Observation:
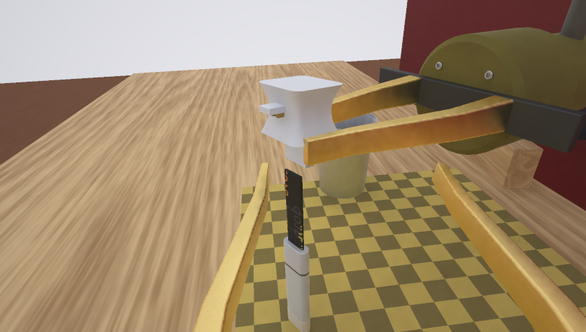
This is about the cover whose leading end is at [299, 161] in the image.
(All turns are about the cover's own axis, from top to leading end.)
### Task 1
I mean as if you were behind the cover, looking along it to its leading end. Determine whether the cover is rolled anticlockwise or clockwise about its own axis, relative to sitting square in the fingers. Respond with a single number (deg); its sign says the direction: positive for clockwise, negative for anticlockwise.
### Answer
-10
